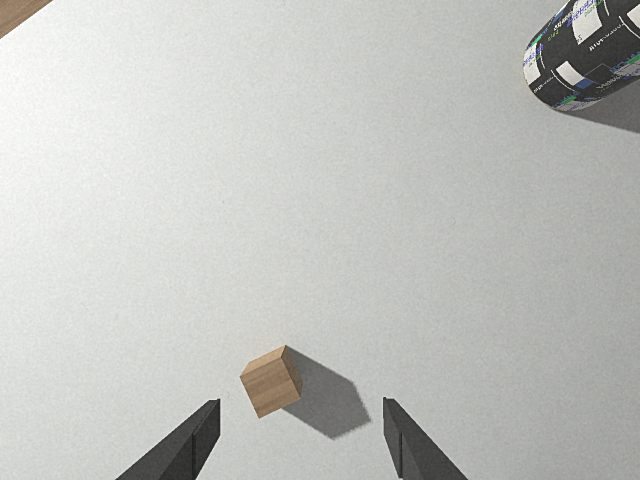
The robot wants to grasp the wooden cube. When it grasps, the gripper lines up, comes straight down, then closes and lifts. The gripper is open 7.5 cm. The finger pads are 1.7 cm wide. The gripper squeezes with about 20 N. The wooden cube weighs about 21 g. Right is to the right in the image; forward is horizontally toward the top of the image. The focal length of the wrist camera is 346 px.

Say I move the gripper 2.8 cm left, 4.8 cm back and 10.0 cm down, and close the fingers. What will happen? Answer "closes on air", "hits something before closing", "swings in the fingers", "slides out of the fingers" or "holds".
slides out of the fingers

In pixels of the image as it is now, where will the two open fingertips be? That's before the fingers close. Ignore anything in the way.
(221, 418) and (321, 417)

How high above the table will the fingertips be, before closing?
2.0 cm

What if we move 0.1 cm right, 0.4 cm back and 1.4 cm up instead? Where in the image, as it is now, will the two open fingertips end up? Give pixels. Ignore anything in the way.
(213, 441) and (391, 440)

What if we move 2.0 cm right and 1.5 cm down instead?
(268, 402) and (416, 401)

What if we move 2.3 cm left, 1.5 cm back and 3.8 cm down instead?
(200, 411) and (331, 410)

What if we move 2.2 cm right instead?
(267, 416) and (430, 415)

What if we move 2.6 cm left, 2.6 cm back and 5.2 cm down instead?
(203, 418) and (325, 417)
